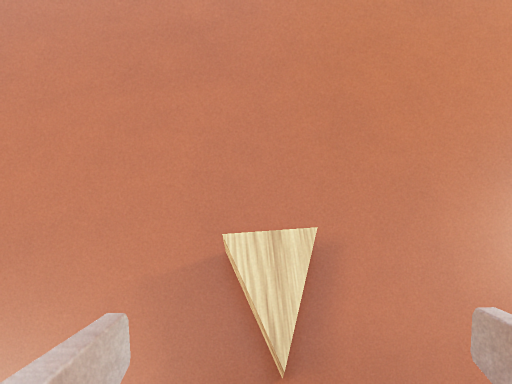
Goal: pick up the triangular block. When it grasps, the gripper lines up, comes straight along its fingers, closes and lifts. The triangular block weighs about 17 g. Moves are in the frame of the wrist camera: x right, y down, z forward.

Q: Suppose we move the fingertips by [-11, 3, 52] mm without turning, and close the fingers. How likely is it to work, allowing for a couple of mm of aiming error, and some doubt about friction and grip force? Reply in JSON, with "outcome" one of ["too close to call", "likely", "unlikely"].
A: {"outcome": "too close to call"}

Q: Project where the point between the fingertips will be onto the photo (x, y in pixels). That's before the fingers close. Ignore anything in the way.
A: [257, 291]

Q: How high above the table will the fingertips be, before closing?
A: 25 mm

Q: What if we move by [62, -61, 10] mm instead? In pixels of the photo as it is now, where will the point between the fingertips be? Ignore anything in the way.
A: [501, 118]

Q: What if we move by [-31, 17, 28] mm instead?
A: [201, 353]

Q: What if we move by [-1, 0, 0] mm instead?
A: [297, 335]
